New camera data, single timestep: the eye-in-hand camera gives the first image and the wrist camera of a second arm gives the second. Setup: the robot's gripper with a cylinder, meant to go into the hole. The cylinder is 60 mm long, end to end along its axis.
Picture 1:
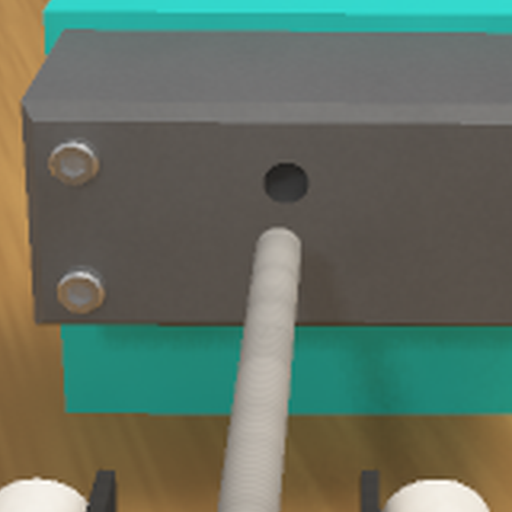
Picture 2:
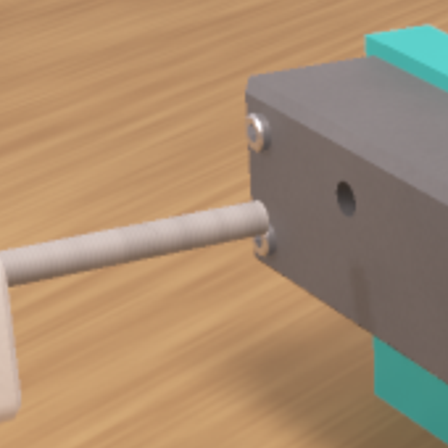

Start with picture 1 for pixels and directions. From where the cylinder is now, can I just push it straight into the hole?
Yes. It's lined up and straight, so slide it straight in.
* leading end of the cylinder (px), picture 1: (278, 248)
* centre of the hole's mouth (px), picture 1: (286, 183)
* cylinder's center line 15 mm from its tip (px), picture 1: (266, 351)
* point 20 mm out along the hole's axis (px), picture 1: (272, 300)
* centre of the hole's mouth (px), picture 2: (346, 199)
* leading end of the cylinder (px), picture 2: (260, 217)
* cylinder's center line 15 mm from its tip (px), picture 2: (146, 240)
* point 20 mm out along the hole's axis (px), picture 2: (199, 229)
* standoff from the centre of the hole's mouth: 11.8 mm
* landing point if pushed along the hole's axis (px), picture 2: (346, 200)
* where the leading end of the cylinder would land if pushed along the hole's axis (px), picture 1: (286, 184)
